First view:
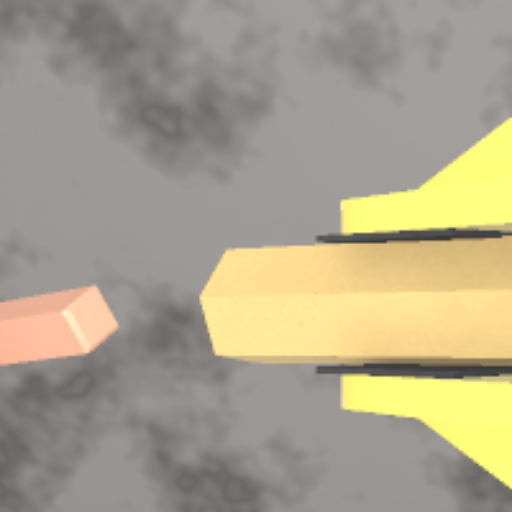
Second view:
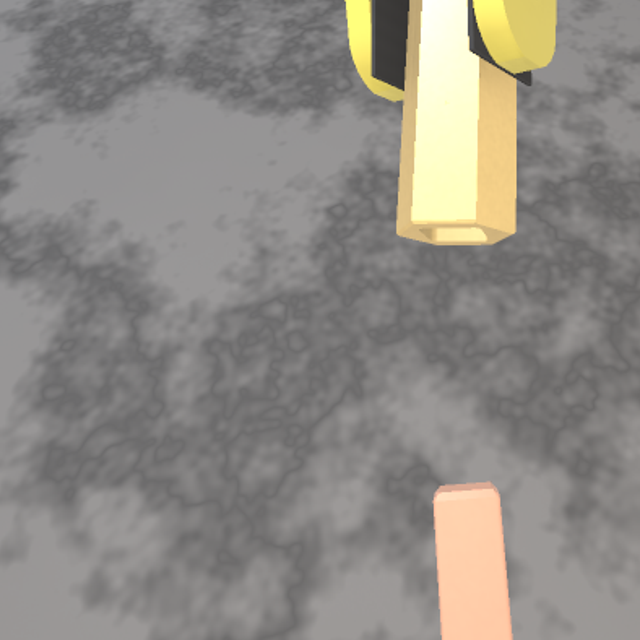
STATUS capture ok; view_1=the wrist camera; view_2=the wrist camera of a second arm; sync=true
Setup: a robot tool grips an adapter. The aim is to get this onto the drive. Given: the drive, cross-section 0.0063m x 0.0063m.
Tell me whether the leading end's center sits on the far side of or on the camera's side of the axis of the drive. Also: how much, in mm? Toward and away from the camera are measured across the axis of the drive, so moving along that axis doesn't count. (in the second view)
1 mm to the camera's side
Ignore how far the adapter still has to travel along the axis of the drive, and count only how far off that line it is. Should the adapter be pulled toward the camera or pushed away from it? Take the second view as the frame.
pushed
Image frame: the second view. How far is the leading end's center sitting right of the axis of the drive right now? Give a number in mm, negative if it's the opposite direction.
1
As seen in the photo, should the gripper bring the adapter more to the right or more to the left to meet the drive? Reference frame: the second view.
It should bring it more to the left.
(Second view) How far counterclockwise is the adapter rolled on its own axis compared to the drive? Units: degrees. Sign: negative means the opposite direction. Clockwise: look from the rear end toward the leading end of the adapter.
-11
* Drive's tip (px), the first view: (94, 318)
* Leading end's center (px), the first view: (239, 306)
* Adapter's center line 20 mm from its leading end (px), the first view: (384, 304)
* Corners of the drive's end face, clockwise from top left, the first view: (70, 312), (98, 289), (118, 324), (91, 348)
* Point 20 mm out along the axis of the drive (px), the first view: (207, 301)
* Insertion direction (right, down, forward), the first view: [-0.78, 0.14, 0.61]
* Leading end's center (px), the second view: (454, 235)
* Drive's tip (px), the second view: (465, 487)
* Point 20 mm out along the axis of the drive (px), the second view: (450, 285)
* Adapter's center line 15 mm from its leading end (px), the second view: (458, 108)
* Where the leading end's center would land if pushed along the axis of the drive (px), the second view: (474, 487)
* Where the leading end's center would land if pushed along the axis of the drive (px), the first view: (93, 328)
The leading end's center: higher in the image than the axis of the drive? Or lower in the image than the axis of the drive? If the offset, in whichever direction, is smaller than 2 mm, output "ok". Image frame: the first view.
ok
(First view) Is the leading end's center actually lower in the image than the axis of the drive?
Yes
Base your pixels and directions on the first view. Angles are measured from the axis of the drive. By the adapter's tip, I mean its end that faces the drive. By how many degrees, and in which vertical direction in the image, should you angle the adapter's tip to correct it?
6° down
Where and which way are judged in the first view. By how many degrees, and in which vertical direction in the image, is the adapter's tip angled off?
6° up
